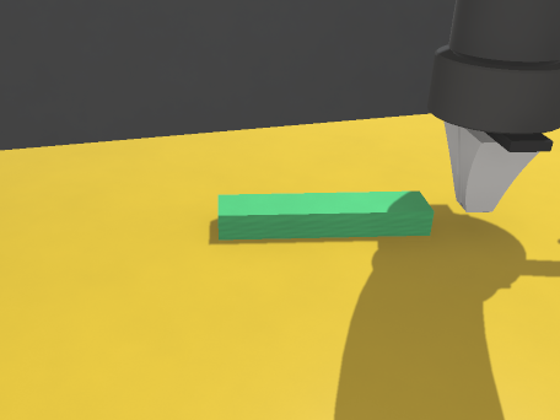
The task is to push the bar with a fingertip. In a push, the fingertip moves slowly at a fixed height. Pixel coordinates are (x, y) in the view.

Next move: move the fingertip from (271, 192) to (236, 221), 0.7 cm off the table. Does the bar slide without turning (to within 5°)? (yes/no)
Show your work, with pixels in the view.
In the view, it goes mostly left.
The center of mass is at (322, 214).
The push's line passes above the center of mass.
Pushing left, above the center of mass, turns it counterclockwise.
Answer: no
